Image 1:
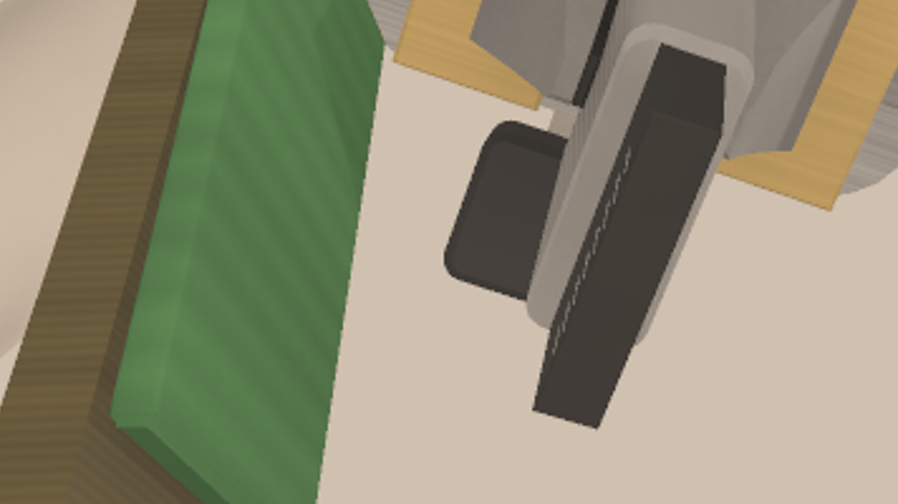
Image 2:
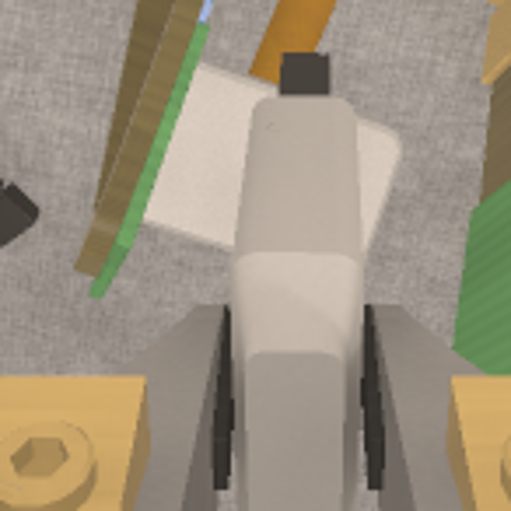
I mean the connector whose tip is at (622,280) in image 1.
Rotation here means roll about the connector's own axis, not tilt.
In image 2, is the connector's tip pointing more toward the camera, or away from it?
Away

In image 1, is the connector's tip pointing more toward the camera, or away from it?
Toward
